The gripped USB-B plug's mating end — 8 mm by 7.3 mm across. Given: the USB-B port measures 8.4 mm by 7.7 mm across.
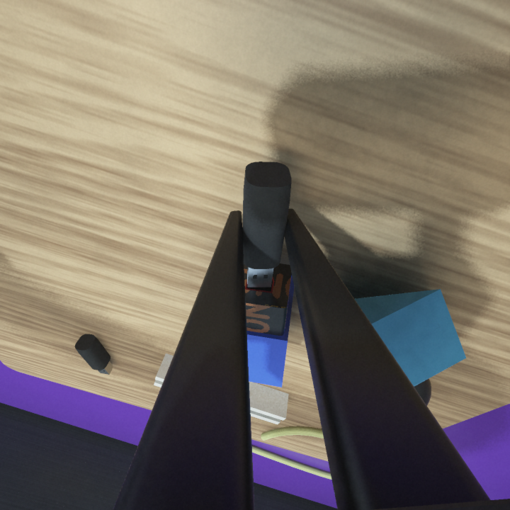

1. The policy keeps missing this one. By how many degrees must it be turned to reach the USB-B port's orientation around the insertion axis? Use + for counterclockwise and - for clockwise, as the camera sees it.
-14°
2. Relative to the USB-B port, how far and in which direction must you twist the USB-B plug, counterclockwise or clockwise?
Twist it 14° clockwise.
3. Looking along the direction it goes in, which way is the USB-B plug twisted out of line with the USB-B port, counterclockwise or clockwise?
It's twisted 14° counterclockwise out of line.
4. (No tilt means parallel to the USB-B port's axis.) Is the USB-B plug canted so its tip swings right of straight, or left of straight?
Left
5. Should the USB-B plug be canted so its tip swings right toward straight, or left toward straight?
Right
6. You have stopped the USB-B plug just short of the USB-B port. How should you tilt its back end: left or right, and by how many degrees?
Left, 3°
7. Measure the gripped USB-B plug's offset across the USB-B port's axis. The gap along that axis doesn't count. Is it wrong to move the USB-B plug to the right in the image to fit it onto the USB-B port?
No
